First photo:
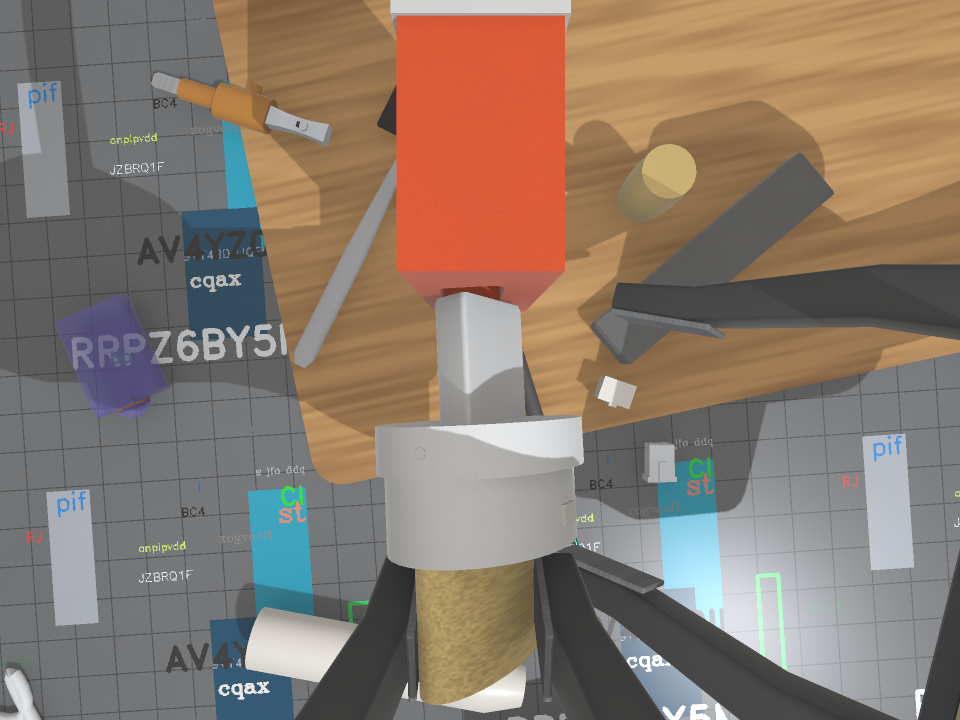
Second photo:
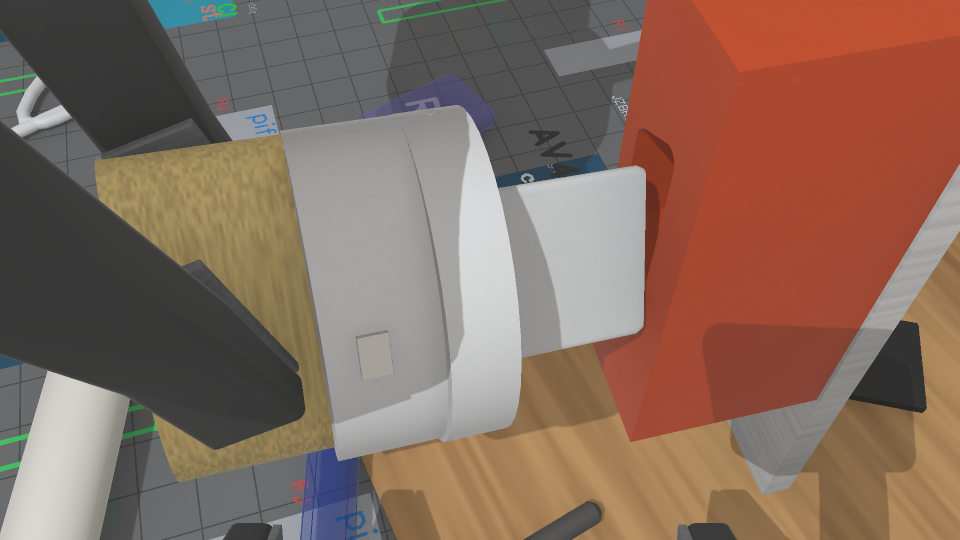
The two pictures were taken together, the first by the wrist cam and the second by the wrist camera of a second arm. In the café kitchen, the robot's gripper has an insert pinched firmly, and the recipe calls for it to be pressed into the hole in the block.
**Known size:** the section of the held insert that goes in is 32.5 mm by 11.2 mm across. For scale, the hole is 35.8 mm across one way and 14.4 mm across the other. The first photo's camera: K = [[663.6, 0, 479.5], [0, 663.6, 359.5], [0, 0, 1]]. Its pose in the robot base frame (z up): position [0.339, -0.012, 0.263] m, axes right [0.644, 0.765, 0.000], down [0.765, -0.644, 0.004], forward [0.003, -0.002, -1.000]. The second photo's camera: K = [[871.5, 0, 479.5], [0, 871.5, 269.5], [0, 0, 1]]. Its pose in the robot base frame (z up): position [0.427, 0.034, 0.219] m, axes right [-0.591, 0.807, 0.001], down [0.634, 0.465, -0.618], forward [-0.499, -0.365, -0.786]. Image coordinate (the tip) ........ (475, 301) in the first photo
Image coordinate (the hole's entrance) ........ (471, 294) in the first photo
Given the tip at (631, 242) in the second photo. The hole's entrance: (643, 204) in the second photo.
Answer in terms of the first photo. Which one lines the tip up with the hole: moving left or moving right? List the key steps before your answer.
Tip at (475, 301), hole at (471, 294)
Gap along the axis ≈ 1.1 mm
Pushed straight in, it lands at (475, 297)
Its miss has a component of 3.9 px right
Scale that way ≈ 4.13 px/mm
Offset = 3.9 / 4.13 = 0.9 mm
=> Left
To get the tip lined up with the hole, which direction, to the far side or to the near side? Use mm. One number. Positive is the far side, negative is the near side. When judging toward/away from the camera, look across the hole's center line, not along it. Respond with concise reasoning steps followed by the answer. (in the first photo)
The first photo: tip at (475, 301), hole at (471, 294)
The second photo: tip at (631, 242), hole at (643, 204)
Let g be the gap along the axis, d the offset away from the first photo's camera, and s the offset to the right in the first photo
s ≈ 0.9 mm
In the first photo it looks 1.9 mm out along the axis: 1.0 g + 0.1 d = 1.9
In the second photo it looks 6.4 mm across the axis (down is positive): 0.63 d + 0.78 s = 6.4
Solving: g = 1.0 mm, d = 9.0 mm
=> -9.0
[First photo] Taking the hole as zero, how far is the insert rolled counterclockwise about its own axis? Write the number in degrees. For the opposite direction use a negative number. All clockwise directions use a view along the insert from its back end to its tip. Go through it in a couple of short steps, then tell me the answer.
Across its tip, its midline runs from (456, 304) to (494, 299)
Matched to the hole, that would run from (454, 302) to (496, 301)
So it's rolled about 26° counterclockwise
=> +26
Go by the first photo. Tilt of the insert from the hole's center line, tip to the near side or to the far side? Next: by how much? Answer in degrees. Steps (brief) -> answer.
If it were straight, the insert would be seen about 85° from end-on
It's seen about 81° from end-on
Its back end leans 85 - 81 = 4° to the near side, so its tip points to the far side
=> 4° to the far side
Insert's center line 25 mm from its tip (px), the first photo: (480, 402)
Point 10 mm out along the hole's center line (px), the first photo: (471, 336)
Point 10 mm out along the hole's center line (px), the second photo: (588, 214)
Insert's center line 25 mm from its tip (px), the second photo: (500, 266)
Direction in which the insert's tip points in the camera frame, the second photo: [0.96, -0.18, 0.23]
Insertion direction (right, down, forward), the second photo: [0.97, -0.19, 0.15]
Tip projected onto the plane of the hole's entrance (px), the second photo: (637, 241)
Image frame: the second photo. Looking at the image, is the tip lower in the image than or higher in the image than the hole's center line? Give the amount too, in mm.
6.2 mm lower
